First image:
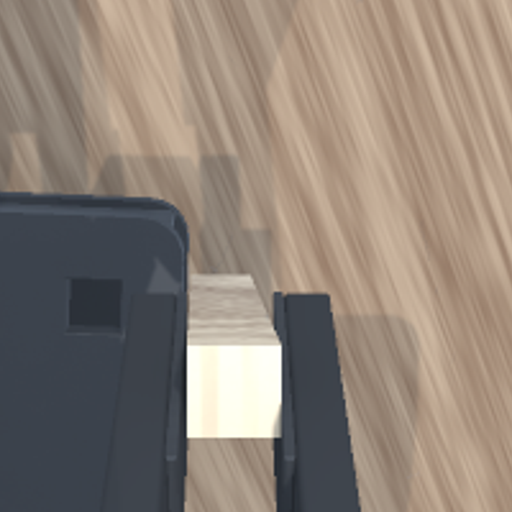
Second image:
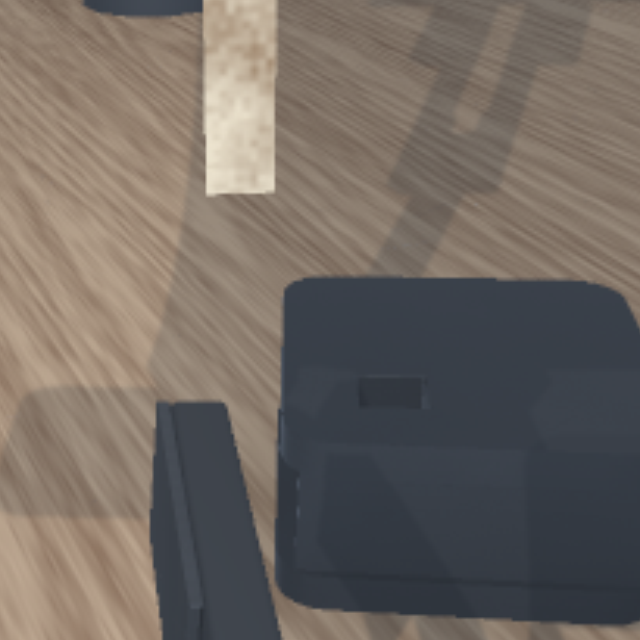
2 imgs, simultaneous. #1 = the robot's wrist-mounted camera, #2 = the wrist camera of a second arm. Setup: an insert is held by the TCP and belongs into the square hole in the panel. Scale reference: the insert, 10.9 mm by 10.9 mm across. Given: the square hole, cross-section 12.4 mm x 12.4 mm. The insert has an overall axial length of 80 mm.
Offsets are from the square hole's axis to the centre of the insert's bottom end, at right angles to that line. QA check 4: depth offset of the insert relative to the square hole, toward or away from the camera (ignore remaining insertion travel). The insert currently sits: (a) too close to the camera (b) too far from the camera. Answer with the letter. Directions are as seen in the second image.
a

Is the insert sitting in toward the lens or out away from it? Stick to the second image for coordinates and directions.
in

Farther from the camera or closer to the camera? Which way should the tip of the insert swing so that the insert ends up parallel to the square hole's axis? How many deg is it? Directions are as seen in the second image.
Closer, 5 degrees

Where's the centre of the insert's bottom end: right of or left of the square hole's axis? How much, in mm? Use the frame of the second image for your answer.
Left, 28.1 mm
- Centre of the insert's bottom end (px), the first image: (220, 304)
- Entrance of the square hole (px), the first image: (92, 307)
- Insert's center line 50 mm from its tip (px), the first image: (227, 349)
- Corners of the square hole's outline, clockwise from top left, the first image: (65, 278), (121, 281), (120, 334), (65, 332)
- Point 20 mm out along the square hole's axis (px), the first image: (81, 328)
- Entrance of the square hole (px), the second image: (392, 391)
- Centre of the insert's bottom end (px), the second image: (239, 179)
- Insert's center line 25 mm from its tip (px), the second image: (239, 30)
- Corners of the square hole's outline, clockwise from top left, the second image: (356, 375), (424, 376), (429, 407), (359, 405)
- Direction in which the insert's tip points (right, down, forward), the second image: [0.09, 0.82, 0.57]
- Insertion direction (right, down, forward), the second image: [0.05, 0.87, 0.50]
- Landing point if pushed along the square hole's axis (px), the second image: (233, 416)
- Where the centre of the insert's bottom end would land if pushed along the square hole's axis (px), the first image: (222, 261)

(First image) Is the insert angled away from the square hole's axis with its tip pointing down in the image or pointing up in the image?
Down

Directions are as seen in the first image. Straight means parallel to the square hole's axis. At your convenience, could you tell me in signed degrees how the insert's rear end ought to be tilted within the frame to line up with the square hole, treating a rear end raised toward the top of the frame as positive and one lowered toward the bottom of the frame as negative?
-5°
